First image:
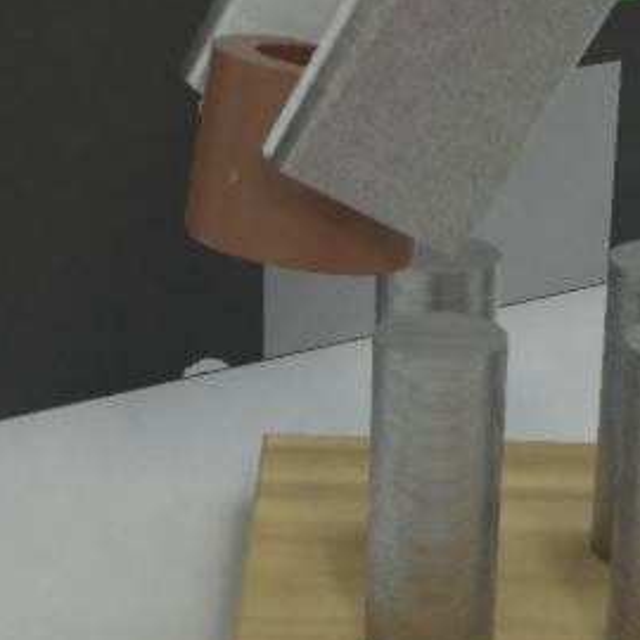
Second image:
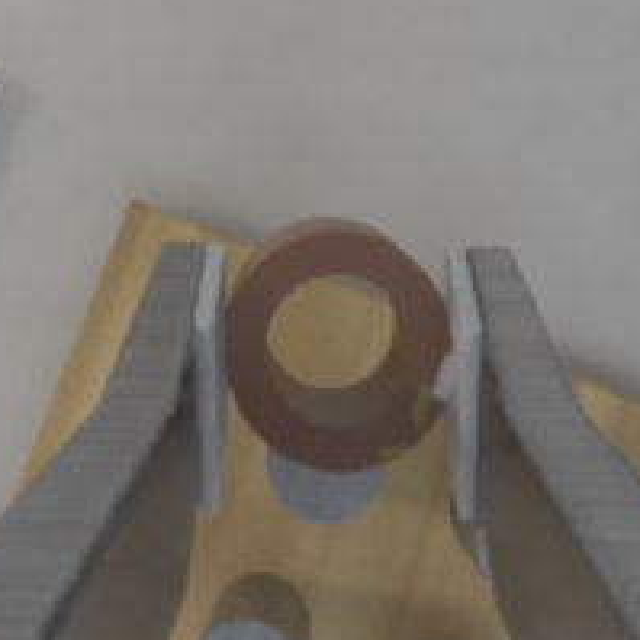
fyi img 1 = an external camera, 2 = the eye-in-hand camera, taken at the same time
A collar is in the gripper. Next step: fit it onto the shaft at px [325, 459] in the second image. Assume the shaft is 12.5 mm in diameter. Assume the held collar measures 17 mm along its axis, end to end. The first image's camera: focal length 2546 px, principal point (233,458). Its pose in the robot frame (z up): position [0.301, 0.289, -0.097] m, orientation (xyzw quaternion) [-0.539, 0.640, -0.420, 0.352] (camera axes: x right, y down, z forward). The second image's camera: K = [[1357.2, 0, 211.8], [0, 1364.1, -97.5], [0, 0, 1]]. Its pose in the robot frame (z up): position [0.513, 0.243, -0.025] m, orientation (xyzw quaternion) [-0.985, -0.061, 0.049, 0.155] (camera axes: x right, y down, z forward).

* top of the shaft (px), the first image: (440,335)
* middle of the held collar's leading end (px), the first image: (299,243)
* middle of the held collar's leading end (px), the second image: (328,321)
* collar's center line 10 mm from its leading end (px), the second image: (334,337)
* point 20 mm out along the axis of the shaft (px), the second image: (325,475)
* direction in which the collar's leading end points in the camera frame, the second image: [0.03, 0.15, 0.99]
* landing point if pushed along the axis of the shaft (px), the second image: (328,322)
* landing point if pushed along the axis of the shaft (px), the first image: (297,348)
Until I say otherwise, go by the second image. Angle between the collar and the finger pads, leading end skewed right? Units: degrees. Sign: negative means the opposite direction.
-3
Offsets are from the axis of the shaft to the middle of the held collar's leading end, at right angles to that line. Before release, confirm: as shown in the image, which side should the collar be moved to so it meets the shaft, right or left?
Left
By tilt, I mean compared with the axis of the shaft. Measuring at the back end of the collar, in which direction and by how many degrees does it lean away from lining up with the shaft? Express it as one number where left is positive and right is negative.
-3°
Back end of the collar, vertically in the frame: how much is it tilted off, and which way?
10°, down
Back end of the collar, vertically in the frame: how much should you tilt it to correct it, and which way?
10°, up
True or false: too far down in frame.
False
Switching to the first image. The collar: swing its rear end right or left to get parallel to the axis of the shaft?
left
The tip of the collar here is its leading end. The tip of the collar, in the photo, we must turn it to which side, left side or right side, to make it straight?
right
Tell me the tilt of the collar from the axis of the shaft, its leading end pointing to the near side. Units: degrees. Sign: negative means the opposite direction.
6
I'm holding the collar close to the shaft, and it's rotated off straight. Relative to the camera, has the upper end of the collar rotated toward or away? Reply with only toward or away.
away
